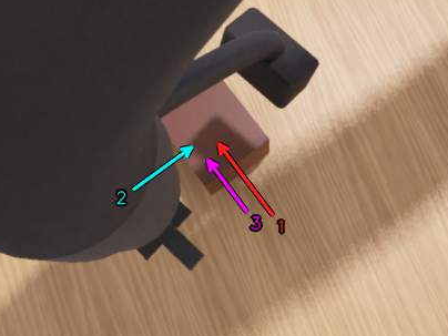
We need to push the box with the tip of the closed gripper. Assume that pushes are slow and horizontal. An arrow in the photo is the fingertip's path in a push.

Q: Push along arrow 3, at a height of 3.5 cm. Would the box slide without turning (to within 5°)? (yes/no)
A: no
